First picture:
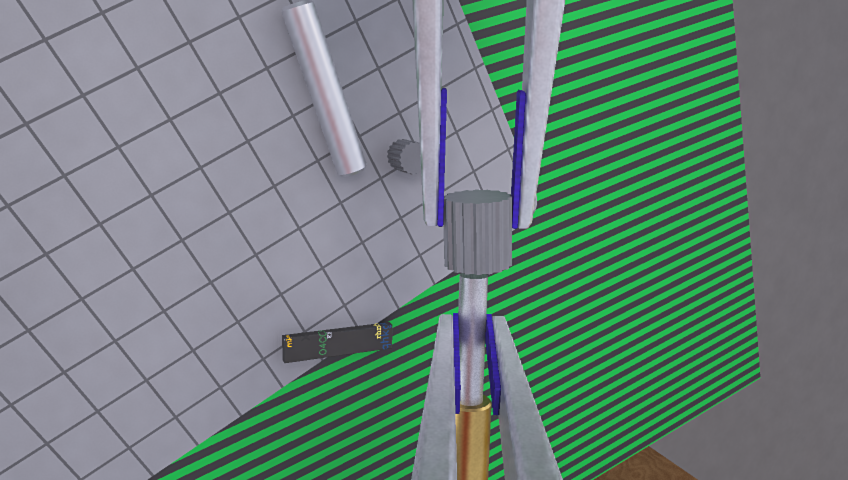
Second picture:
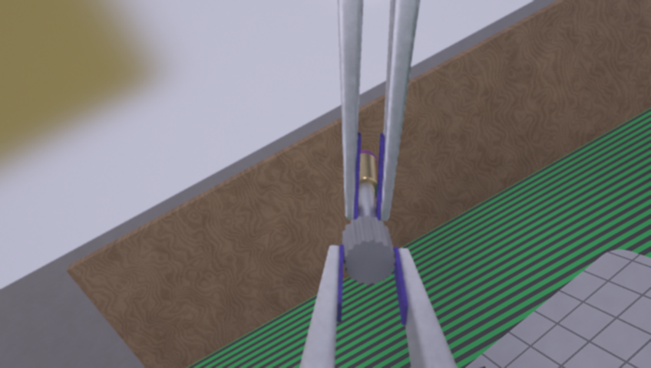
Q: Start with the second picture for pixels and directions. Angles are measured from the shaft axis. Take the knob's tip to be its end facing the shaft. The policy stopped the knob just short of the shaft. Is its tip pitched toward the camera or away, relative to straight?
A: Its tip is pitched away from the camera.
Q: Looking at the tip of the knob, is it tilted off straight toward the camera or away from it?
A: Away
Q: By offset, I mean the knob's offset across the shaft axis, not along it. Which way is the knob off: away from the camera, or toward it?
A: toward
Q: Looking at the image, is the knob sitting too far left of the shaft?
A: Yes
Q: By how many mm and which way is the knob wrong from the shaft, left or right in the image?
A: 1.0 mm left
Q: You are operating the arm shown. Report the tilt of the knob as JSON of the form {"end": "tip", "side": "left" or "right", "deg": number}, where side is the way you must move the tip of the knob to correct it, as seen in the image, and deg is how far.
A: {"end": "tip", "side": "right", "deg": 3}
